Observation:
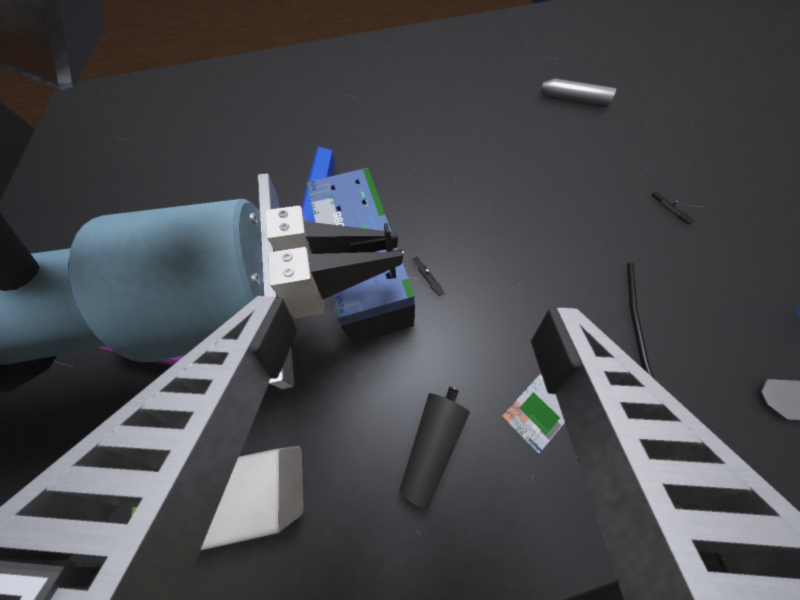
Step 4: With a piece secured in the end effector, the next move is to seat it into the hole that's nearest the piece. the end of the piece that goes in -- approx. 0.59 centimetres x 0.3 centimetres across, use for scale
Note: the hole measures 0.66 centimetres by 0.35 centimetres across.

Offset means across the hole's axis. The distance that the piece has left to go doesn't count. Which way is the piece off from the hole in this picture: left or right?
right

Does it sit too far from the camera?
No.

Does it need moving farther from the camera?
Yes.
